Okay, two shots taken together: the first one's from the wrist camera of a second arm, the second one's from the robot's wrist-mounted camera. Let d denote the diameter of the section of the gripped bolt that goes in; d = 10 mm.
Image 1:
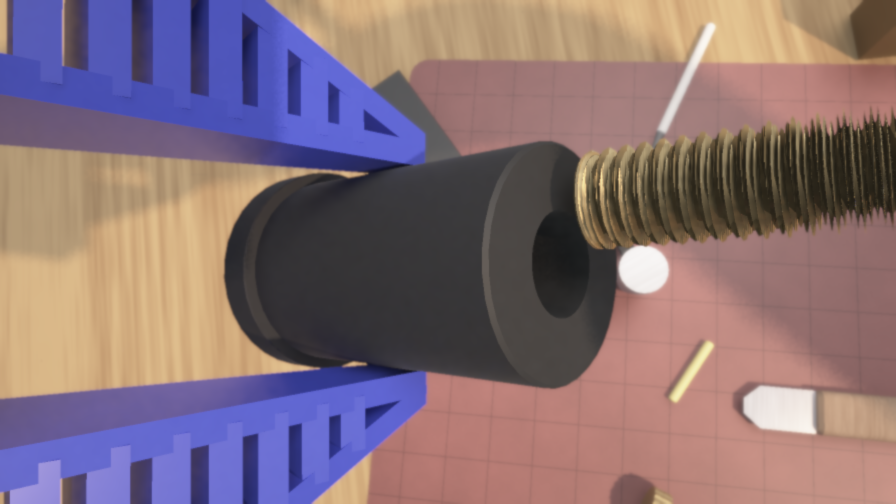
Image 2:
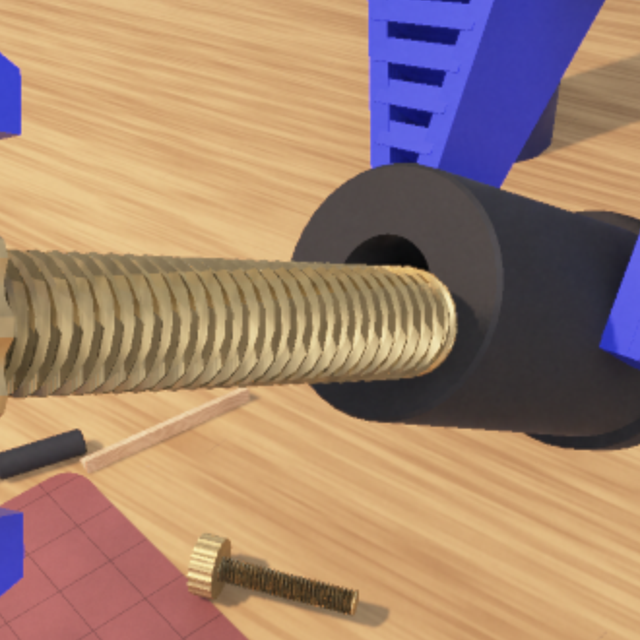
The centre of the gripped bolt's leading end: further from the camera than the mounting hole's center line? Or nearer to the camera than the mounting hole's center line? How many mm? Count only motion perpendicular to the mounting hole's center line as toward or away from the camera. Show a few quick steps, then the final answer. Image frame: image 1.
Image 1: tip at (592, 201), mounting hole at (562, 263)
Image 2: tip at (411, 322), mounting hole at (381, 291)
Let g be the gap along the axis, d the offset away from image 1's camera, and s the offset downward in image 1
s ≈ -6.1 mm
In image 1 it looks 3.1 mm out along the axis: 0.86 g + 0.52 d + 0.03 s = 3.1
In image 2 it looks 2.2 mm across the axis (down is positive): 1.0 d - 0.05 s = 2.2
Solving: g = 2.7 mm, d = 1.9 mm
Final answer: Further, 1.9 mm
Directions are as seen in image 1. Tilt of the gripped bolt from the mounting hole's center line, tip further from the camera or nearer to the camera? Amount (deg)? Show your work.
If it were straight, the gripped bolt would be seen about 62° from end-on
It's seen about 68° from end-on
Its rear end leans 68 - 62 = 6° further from the camera, so its tip points nearer to the camera
Final answer: Nearer, 6 deg
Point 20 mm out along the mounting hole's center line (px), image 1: (786, 258)
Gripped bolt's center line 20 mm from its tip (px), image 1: (830, 173)
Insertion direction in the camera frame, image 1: [-0.75, 0.03, 0.66]
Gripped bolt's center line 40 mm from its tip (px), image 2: (54, 324)
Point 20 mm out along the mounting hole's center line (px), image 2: (235, 263)
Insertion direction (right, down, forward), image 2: [0.77, 0.09, 0.63]
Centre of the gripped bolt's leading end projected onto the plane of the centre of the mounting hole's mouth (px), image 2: (429, 325)
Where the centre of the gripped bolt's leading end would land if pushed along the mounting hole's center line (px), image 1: (568, 203)
